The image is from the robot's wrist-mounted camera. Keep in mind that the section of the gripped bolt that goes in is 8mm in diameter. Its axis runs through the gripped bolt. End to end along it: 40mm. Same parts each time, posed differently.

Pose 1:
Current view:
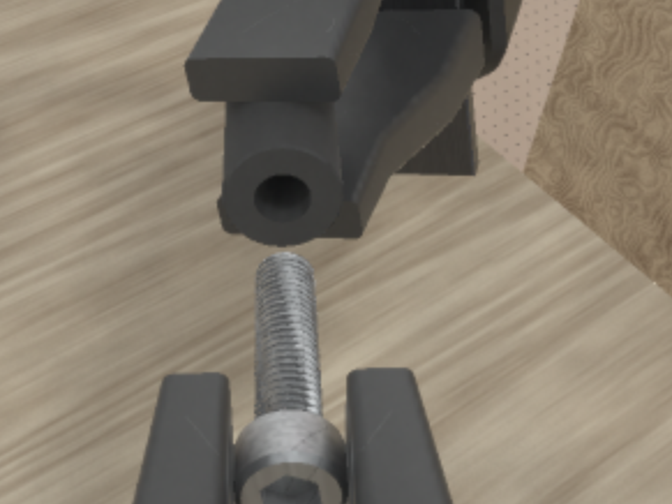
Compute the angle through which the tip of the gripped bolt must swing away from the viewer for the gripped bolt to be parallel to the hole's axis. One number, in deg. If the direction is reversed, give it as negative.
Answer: 0
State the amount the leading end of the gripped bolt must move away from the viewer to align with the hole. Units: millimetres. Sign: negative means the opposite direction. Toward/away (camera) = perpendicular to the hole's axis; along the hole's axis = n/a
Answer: 0.0
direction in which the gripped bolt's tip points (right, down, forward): [-0.01, -0.59, 0.81]

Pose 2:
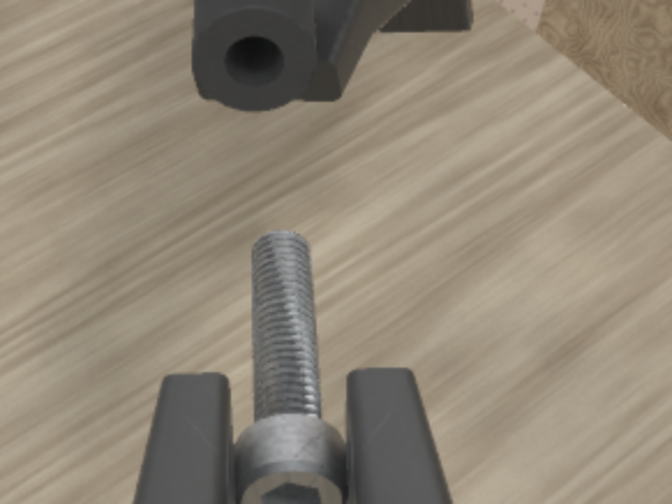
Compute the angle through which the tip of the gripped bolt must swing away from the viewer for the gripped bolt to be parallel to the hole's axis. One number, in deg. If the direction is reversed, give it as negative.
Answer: 1
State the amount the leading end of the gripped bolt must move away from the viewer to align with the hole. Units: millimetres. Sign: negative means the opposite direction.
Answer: -12.0
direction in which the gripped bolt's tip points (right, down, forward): [-0.03, -0.68, 0.73]

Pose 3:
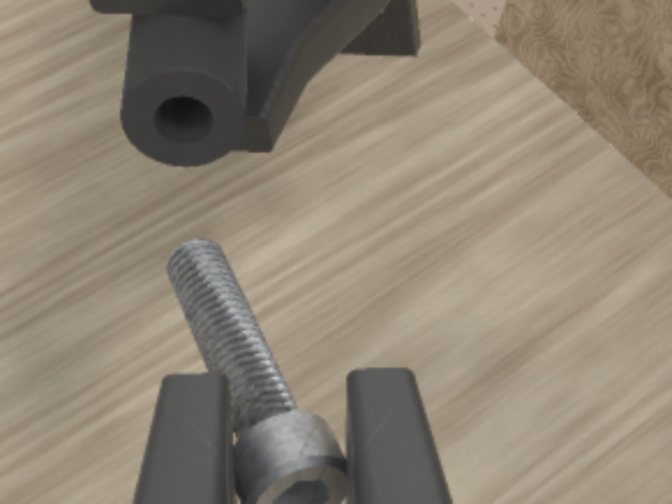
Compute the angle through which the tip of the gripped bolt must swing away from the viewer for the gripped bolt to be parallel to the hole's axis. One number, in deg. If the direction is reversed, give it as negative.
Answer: -3
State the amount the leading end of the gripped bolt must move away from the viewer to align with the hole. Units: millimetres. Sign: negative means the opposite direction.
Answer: -4.6
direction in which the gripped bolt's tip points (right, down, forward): [-0.33, -0.64, 0.69]

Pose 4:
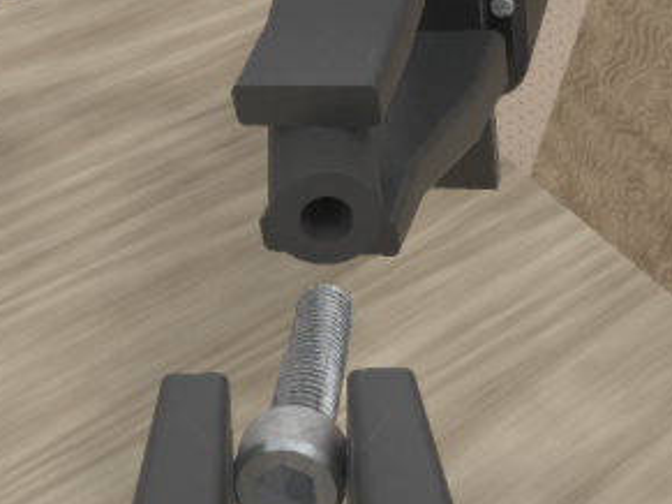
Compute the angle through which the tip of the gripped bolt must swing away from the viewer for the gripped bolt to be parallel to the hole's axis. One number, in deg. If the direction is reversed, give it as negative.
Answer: -9
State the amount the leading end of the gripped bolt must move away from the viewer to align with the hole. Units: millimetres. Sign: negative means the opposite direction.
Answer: 2.8
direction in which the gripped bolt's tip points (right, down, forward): [0.14, -0.45, 0.88]

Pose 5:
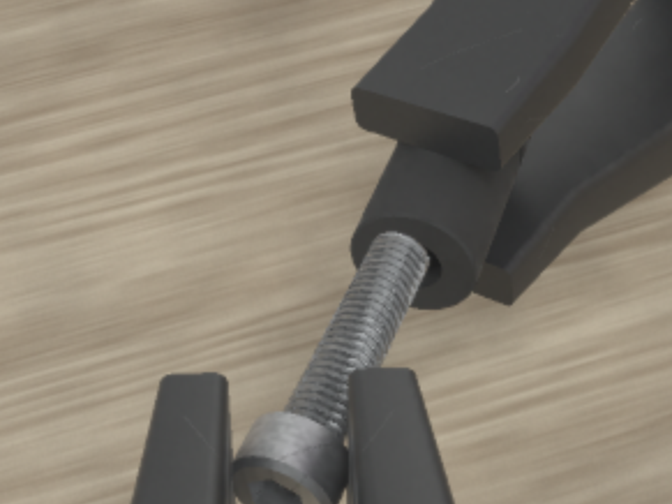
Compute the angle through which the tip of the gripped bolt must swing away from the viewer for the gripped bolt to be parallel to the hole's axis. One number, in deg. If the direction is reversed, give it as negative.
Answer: 1
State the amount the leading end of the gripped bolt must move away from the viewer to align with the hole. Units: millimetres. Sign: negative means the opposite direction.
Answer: 5.4
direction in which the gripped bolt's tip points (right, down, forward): [0.39, -0.66, 0.64]

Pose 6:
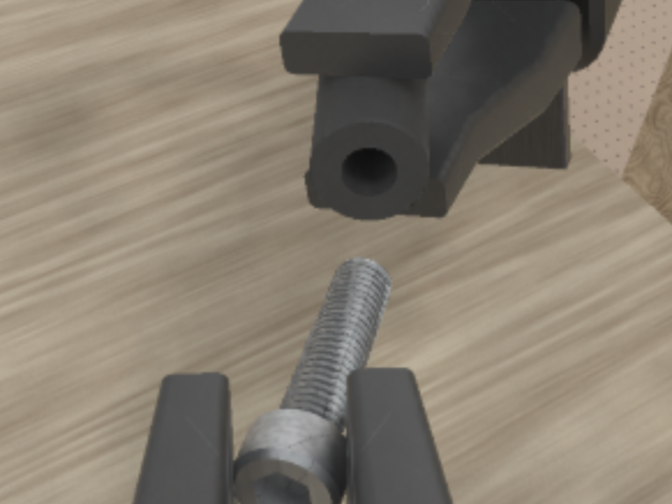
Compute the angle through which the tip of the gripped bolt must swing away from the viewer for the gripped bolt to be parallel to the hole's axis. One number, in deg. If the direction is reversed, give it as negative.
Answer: 0
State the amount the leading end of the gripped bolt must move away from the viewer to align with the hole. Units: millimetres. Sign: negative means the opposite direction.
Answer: -2.0
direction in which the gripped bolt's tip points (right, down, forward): [0.27, -0.56, 0.78]

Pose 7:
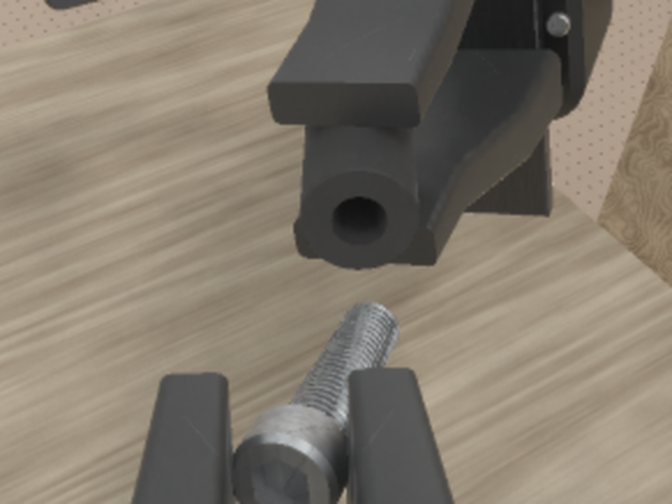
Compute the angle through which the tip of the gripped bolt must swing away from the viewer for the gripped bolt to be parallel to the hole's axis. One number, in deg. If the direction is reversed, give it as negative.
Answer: -11
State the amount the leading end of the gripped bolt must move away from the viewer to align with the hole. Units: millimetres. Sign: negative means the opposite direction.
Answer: -4.0
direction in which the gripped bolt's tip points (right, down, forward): [0.31, -0.38, 0.87]

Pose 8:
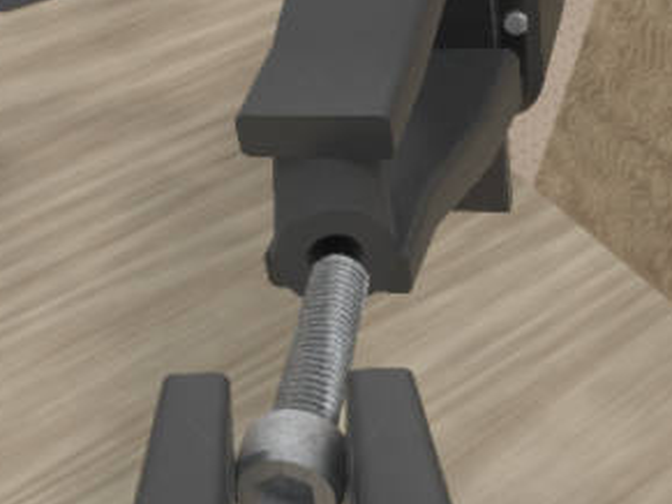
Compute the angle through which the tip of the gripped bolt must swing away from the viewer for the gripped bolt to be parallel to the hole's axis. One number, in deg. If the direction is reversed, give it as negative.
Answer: -1
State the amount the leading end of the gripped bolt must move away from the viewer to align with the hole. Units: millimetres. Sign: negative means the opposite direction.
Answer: 5.7
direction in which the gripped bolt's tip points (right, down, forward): [0.18, -0.57, 0.80]
